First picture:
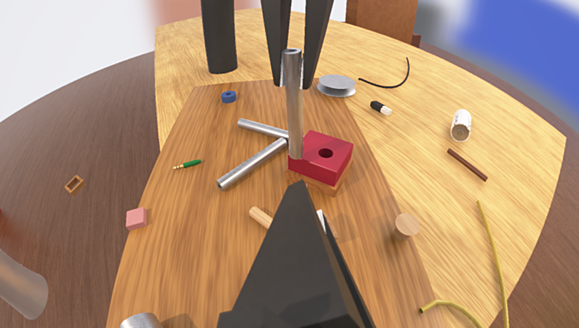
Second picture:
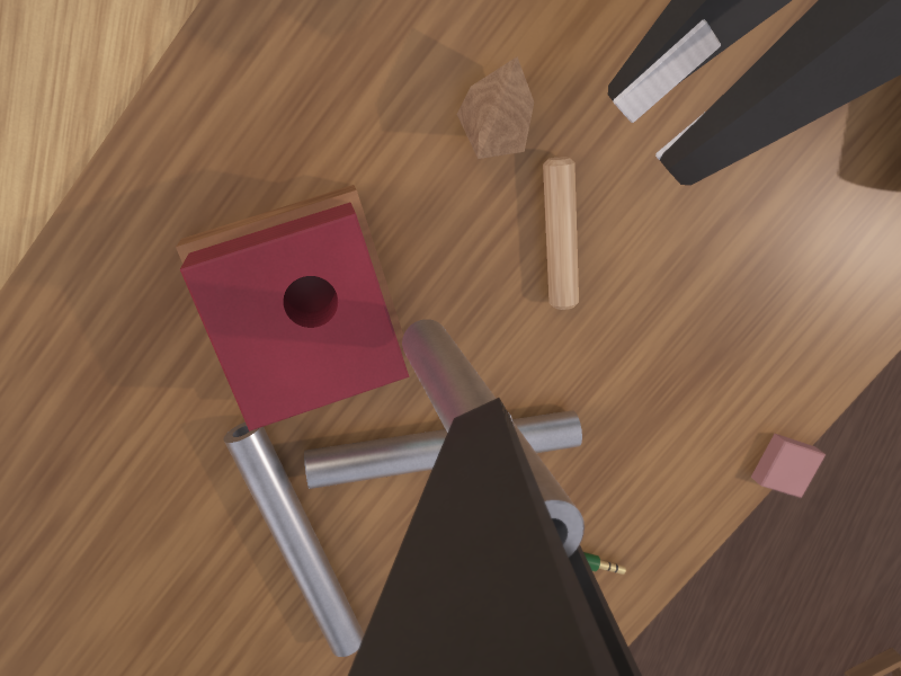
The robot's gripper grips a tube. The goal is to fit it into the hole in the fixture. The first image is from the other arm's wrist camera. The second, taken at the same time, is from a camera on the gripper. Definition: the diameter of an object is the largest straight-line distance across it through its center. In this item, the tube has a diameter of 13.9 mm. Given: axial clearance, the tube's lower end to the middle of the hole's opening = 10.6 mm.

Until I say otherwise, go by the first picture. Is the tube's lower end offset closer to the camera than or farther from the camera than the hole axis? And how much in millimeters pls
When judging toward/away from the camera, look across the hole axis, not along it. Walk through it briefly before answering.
The first picture: leading end at (296, 154), hole at (325, 153)
The second picture: leading end at (425, 341), hole at (310, 302)
Let g be the gap along the axis, d the offset away from the first picture's camera, and s the offset to the right in the first picture
s ≈ -28.9 mm
In the first picture it looks -4.6 mm out along the axis: 0.78 g + 0.63 d + 0.05 s = -4.6
In the second picture it looks 32.2 mm across the axis (right is positive): -0.79 d - 0.61 s = 32.2
Solving: g = 10.9 mm, d = -18.4 mm
=> closer, 18.4 mm
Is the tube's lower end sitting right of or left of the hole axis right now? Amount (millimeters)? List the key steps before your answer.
Leading end at (296, 154), hole at (325, 153)
Gap along the axis ≈ 10.6 mm
Pushed straight in, it lands at (296, 162)
Its miss has a component of 28.6 px left
Scale that way ≈ 0.99 px/mm
Offset = 28.6 / 0.99 = 28.9 mm
=> left, 28.9 mm
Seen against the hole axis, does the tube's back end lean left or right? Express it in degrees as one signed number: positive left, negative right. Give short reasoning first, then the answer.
Leading end at (296, 154)
50 mm back along its center line: (294, 109)
If it were straight, that would be at (297, 108)
The difference has a component of 2.3 px left
At about 1.2 px/mm, that's 2.3 / 1.2 = 1.9 mm
Its back end leans asin(1.9 / 50) = 2° that way, so its leading end points right
=> 2
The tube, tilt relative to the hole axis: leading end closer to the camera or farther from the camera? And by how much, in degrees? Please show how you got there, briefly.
If it were straight, the tube would be seen about 50° from end-on
It's seen about 48° from end-on
Its back end leans 50 - 48 = 2° closer to the camera, so its leading end points farther from the camera
=> farther, 2 deg
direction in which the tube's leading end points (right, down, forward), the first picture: [0.05, 0.72, 0.69]
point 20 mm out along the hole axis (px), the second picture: (312, 322)
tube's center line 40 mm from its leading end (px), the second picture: (459, 395)
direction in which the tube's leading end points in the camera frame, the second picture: [-0.24, -0.33, 0.91]
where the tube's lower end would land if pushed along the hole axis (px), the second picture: (419, 330)
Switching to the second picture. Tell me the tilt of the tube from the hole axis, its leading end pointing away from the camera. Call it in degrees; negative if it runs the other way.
-1
